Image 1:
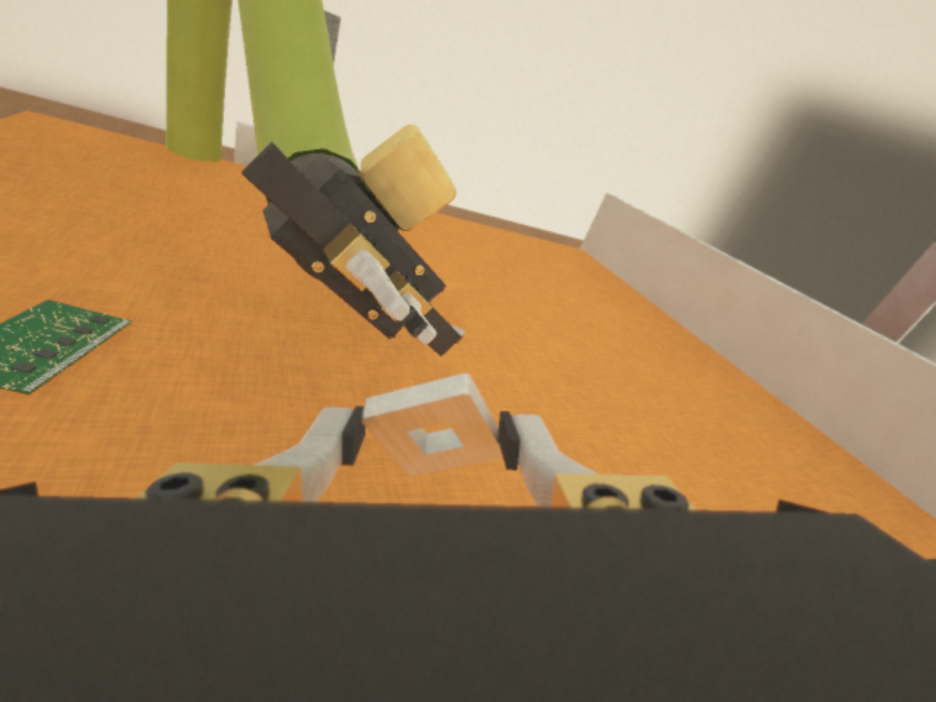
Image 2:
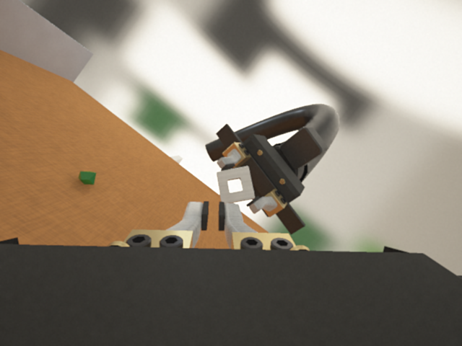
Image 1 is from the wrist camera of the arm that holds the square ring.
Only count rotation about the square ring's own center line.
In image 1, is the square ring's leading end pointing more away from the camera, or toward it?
away
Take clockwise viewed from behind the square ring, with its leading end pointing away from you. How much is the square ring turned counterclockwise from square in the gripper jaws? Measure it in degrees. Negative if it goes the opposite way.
25.2
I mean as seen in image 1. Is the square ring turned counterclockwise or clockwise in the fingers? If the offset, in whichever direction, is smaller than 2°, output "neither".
counterclockwise
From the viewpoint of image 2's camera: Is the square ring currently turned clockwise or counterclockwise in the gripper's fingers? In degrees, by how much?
clockwise, 25.2°
